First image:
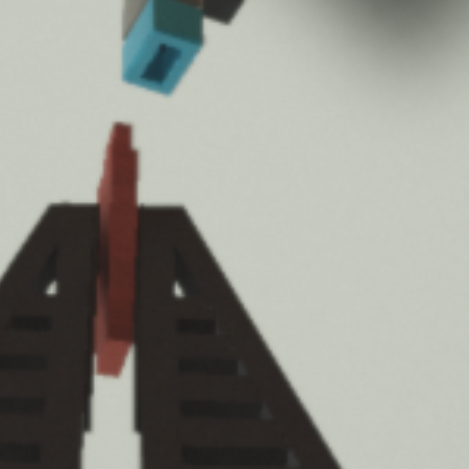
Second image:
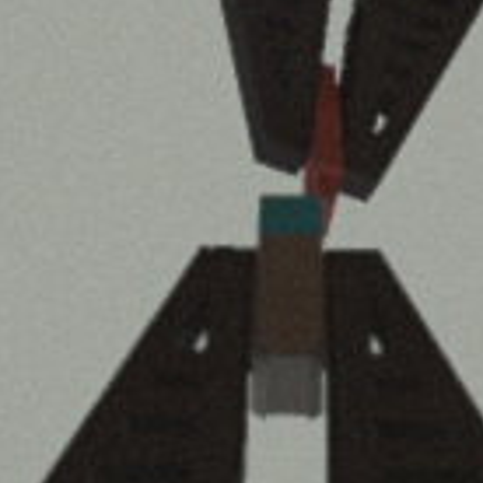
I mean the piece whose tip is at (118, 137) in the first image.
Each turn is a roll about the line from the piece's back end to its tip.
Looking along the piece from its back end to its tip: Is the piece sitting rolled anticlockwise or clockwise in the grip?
Clockwise

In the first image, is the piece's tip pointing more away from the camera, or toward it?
Away
